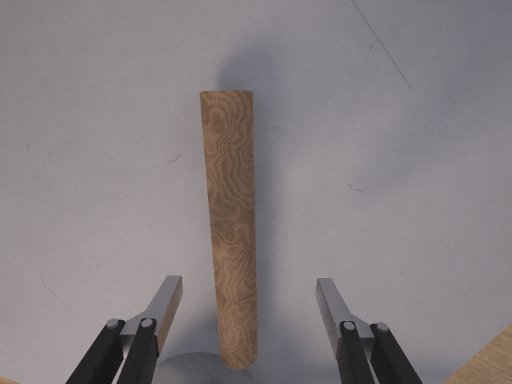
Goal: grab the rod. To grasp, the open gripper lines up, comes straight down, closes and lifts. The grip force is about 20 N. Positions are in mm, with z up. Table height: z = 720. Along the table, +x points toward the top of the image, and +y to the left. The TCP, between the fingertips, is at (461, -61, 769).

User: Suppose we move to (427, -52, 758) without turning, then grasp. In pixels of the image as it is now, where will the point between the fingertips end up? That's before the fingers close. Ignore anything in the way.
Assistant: (236, 318)

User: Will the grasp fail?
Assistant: Yes

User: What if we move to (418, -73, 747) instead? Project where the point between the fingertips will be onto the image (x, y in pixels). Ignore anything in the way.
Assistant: (266, 315)

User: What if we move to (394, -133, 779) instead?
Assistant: (362, 382)
